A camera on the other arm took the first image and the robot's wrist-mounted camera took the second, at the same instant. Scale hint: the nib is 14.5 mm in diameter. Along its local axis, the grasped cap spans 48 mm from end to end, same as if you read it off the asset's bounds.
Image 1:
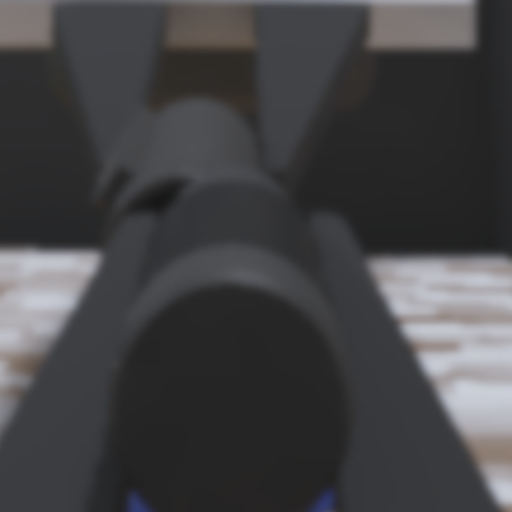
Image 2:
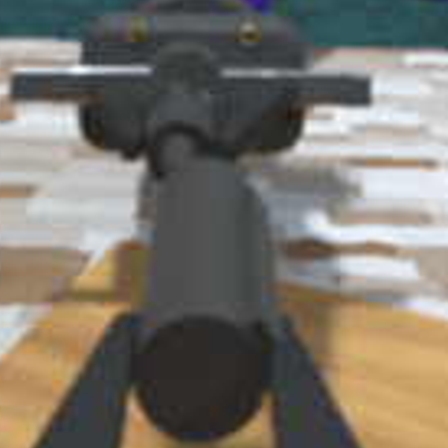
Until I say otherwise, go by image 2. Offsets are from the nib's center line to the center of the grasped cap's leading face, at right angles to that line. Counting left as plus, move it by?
5 mm
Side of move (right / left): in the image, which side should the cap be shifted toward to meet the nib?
Left
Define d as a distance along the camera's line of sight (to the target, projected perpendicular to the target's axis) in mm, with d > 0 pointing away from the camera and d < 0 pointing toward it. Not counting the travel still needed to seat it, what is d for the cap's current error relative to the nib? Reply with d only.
5
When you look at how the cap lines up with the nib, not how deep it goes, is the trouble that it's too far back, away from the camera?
Yes
